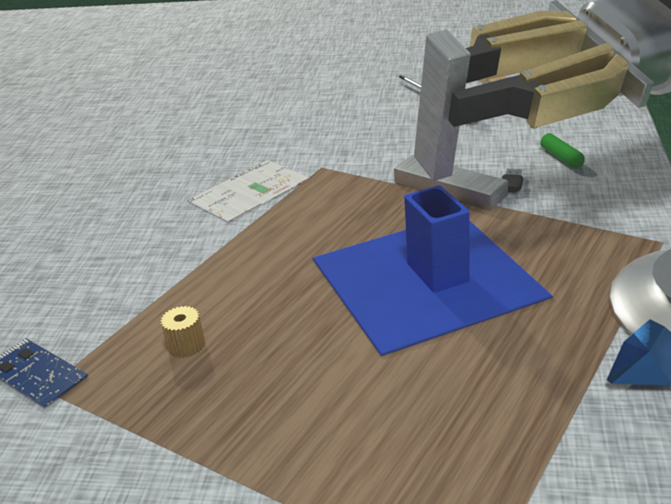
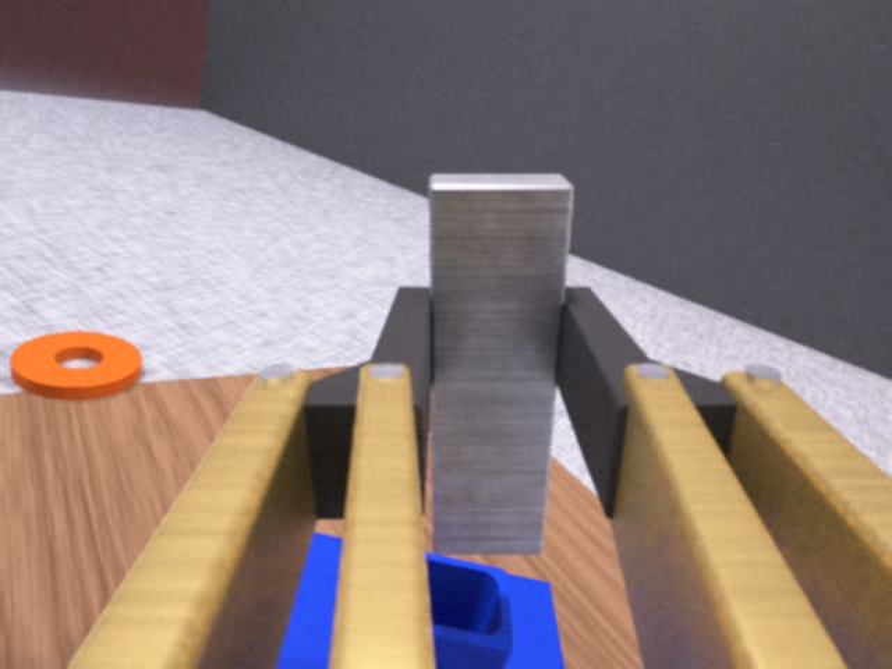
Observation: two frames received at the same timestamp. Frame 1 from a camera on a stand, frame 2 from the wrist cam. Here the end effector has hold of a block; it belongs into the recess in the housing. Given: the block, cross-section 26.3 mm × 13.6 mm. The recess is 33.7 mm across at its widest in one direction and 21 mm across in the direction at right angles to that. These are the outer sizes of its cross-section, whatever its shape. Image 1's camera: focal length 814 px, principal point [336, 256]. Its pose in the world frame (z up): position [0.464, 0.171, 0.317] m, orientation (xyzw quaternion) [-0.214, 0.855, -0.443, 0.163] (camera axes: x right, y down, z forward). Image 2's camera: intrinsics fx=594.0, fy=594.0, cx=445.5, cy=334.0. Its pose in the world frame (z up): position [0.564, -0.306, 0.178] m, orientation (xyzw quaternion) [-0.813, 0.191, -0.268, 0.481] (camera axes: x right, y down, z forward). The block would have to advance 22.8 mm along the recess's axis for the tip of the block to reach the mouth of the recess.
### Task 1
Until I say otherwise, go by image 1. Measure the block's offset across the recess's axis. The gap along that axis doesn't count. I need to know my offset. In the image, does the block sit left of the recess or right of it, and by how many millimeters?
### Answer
Left of it, 1.5 mm
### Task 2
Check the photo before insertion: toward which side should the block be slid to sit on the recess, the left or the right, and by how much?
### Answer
The right, 1.5 mm
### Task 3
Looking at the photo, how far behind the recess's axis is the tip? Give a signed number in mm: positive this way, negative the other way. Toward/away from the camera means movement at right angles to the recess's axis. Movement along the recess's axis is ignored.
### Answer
6.2
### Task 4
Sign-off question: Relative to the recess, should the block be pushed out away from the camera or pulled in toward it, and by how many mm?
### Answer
In toward the camera, 6.2 mm
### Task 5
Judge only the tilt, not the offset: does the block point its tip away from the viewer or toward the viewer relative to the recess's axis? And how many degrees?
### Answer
away, 13°
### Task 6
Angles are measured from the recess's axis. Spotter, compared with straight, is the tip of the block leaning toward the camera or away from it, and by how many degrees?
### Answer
Away from the camera, 13°
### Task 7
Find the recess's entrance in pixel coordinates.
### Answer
[436, 202]
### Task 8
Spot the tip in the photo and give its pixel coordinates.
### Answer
[432, 166]
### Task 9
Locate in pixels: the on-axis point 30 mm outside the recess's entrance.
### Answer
[435, 160]
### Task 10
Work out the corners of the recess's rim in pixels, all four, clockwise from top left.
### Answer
[409, 195], [438, 187], [464, 210], [433, 219]
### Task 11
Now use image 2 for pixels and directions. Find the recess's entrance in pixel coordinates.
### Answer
[439, 591]
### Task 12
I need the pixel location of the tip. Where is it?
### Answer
[486, 536]
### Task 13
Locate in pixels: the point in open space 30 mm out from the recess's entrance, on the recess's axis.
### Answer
[469, 504]
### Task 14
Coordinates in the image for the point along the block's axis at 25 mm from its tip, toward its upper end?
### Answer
[489, 452]
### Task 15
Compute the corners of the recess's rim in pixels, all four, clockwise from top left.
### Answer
[382, 549], [498, 574], [503, 638], [372, 611]
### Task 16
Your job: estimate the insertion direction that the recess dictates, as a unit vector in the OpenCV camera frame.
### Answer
[-0.25, 0.88, 0.39]
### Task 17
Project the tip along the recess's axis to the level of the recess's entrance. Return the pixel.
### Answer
[462, 600]
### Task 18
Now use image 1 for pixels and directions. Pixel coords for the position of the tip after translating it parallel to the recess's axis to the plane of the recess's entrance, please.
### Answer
[433, 198]
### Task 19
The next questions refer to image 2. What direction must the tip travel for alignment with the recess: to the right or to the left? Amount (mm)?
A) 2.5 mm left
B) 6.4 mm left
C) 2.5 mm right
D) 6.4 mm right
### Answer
B
